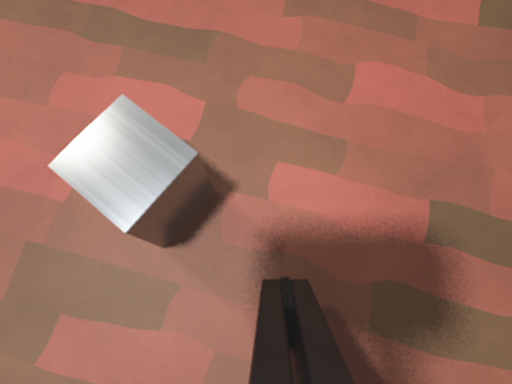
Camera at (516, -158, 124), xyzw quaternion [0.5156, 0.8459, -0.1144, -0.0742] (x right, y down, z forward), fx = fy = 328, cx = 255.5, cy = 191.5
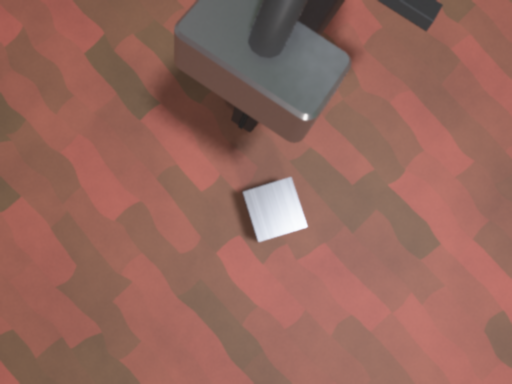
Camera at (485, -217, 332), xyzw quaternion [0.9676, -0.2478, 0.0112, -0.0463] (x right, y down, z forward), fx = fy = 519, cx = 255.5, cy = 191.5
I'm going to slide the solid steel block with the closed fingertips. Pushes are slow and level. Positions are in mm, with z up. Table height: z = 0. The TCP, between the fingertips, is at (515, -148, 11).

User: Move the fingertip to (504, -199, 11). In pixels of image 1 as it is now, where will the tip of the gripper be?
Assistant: (166, 198)

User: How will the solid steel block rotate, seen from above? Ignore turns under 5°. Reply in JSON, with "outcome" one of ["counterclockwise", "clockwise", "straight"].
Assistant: {"outcome": "straight"}

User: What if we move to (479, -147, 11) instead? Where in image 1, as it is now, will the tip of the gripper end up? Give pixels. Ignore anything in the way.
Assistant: (328, 202)

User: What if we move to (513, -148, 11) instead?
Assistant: (287, 289)
